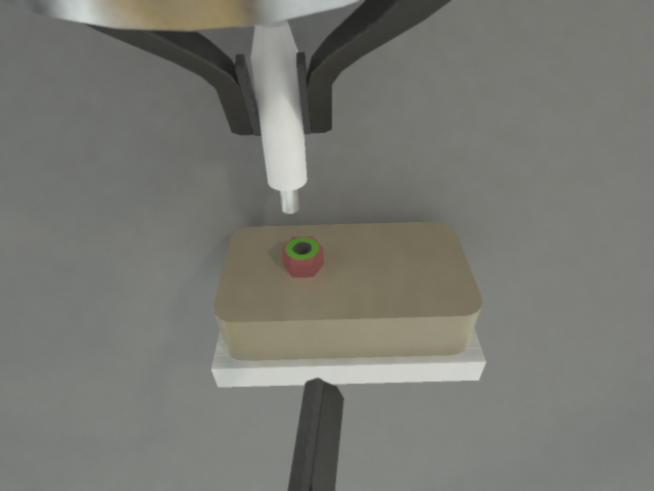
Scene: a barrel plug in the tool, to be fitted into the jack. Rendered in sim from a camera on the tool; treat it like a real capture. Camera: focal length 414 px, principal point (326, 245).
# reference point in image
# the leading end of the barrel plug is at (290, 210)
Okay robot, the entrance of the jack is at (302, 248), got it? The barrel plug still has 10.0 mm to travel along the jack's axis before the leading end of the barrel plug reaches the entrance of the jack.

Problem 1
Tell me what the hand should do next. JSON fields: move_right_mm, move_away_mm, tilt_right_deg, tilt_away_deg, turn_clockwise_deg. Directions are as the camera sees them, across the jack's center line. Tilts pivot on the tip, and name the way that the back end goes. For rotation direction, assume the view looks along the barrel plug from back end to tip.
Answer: {"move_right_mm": 2.5, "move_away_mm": -6.9, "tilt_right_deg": 0, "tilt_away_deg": 0, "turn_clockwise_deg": 0}
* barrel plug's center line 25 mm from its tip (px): (283, 135)
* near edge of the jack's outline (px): (302, 254)
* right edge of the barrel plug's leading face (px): (296, 209)
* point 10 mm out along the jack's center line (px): (300, 223)
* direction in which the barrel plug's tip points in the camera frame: [0.02, 0.75, 0.66]
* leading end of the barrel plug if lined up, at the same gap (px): (300, 223)
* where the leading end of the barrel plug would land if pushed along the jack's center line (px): (293, 235)
